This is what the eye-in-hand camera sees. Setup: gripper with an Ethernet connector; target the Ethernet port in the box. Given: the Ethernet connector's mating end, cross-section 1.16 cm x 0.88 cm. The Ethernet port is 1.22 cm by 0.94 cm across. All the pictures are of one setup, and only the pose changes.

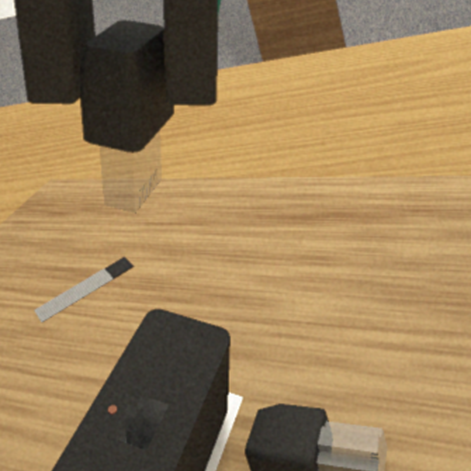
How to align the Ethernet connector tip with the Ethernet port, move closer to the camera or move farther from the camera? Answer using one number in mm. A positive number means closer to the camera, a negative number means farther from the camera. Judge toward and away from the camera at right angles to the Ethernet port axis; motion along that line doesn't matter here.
0.1

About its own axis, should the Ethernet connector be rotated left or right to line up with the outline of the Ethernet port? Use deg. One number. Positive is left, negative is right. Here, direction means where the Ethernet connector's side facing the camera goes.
0

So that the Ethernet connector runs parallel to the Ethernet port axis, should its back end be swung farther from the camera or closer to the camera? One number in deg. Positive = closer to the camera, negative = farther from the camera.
0

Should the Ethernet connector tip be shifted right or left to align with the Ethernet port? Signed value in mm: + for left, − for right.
0.3

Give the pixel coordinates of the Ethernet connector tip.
(134, 192)

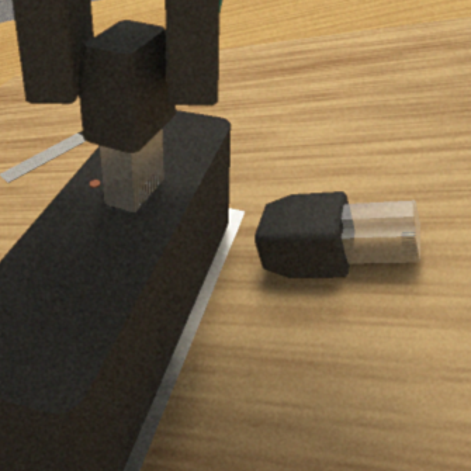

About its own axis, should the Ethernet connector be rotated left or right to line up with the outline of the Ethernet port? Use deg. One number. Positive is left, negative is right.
-7

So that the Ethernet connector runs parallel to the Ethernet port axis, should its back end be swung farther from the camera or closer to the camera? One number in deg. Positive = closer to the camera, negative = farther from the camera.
0

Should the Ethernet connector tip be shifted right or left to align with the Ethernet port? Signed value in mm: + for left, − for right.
0.1

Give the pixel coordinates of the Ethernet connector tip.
(135, 191)

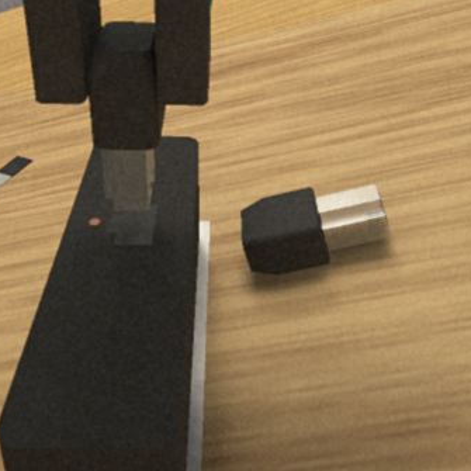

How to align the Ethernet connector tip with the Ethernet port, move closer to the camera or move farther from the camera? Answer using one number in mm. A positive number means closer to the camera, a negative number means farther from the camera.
0.0

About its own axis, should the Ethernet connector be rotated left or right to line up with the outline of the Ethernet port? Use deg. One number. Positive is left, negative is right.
0

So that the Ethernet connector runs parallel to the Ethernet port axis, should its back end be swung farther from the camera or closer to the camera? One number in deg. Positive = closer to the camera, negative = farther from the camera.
0

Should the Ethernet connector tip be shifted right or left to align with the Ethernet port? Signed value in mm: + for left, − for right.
0.0

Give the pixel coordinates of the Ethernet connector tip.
(135, 191)

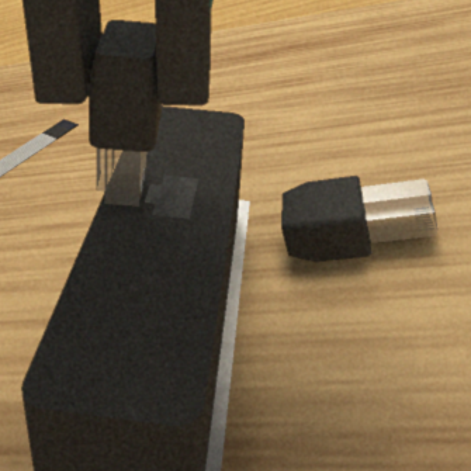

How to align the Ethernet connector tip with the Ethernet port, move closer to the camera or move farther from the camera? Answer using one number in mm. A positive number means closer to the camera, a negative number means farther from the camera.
2.9

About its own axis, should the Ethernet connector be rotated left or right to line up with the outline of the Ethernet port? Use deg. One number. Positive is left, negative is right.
6

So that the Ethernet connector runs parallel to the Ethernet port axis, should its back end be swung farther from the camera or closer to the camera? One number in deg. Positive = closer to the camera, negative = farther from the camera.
-3

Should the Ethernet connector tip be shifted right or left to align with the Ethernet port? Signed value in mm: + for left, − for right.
-9.9

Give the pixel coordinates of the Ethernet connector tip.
(126, 185)

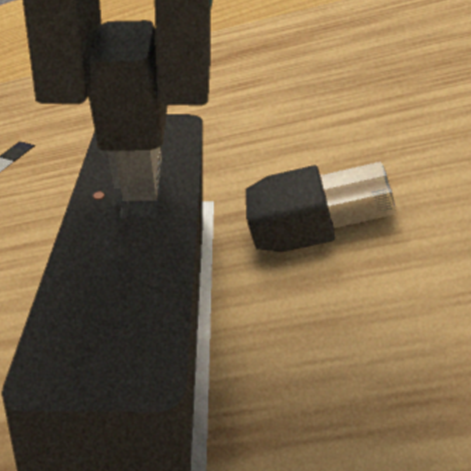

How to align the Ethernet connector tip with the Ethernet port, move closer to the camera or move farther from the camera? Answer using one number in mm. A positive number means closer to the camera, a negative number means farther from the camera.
2.2

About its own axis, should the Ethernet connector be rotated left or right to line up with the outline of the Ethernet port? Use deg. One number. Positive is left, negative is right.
0

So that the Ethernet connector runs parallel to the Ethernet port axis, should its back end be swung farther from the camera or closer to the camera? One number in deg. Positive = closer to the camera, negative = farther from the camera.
-8

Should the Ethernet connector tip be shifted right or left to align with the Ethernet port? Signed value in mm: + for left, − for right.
0.4

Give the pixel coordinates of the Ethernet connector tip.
(143, 179)

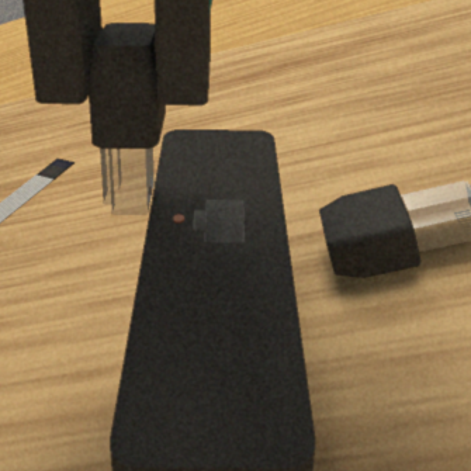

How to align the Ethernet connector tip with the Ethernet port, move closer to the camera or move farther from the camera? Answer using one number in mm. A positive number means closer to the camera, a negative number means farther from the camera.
7.1

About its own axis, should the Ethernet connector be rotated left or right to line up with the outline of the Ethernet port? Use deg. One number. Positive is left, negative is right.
0

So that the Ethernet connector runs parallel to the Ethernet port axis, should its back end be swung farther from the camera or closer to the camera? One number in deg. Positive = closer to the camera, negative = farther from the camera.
4

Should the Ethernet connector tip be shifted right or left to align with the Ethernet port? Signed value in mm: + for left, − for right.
-17.1

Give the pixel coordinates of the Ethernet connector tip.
(134, 198)

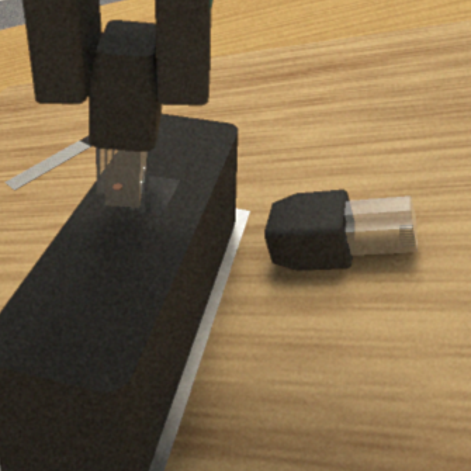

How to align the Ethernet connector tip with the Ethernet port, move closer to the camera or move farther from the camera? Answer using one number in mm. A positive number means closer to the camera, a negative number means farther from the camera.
-5.7

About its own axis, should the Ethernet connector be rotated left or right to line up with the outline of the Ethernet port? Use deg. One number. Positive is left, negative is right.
14

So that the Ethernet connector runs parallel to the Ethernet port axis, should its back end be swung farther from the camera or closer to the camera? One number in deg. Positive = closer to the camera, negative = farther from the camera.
-4

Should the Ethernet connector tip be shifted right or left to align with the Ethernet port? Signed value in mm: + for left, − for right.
-5.9

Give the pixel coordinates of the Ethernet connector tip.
(126, 187)

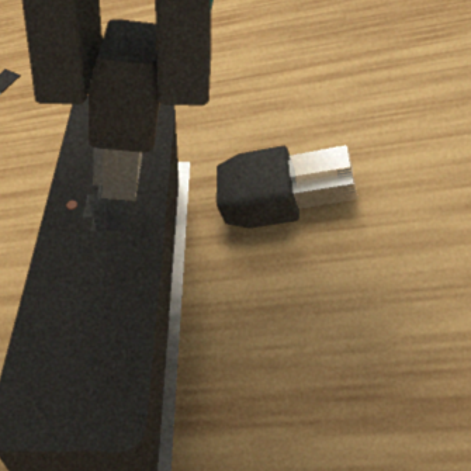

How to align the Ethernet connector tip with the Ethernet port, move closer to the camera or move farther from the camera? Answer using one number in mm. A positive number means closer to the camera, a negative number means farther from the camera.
-0.8

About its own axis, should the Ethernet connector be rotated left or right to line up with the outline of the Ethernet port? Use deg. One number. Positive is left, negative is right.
0

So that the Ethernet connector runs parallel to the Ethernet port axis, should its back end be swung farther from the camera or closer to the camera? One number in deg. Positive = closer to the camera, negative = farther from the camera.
5

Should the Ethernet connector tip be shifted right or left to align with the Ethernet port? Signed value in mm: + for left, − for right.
2.9

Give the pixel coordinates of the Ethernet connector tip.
(122, 178)
